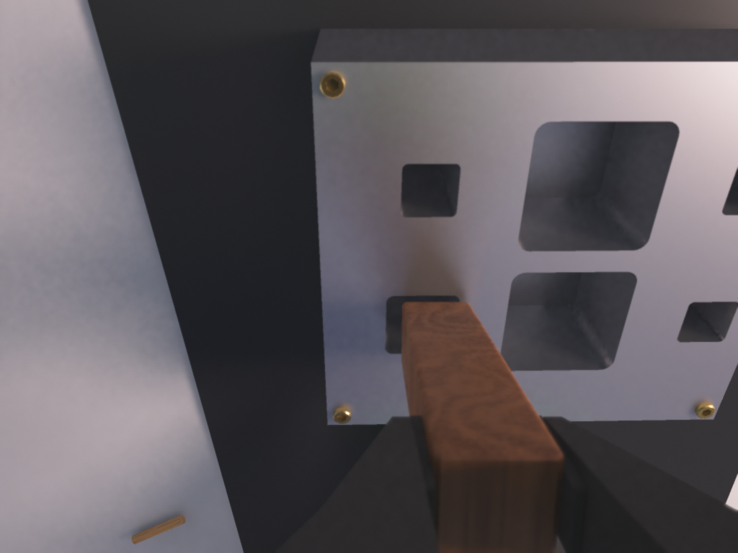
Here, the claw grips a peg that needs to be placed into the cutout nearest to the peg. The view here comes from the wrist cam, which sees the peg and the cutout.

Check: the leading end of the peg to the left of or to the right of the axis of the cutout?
Right

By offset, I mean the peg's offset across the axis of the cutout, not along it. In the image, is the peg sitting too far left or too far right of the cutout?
Right

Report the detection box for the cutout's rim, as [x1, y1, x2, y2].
[385, 295, 460, 354]

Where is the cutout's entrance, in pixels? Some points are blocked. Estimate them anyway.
[421, 325]

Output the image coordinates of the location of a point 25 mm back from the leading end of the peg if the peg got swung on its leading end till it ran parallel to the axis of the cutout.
[445, 384]

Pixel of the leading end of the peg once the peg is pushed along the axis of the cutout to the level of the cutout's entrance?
[433, 325]

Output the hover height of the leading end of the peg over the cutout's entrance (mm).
4.5

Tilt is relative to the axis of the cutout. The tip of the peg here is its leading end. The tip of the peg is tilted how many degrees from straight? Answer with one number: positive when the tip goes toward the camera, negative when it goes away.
-18°

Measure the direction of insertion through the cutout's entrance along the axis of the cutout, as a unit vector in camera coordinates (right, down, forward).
[-0.02, -0.52, 0.85]

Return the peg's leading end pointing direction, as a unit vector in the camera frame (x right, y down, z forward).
[0.00, -0.22, 0.97]

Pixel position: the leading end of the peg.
[435, 333]

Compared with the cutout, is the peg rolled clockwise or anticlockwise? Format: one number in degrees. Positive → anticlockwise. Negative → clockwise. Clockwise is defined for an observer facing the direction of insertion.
0

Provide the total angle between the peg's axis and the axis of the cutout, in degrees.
19
